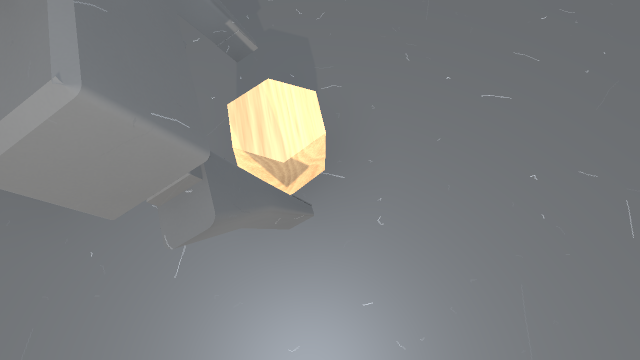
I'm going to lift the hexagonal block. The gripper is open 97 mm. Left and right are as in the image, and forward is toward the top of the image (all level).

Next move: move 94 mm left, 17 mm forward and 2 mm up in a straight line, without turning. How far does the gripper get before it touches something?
All the way
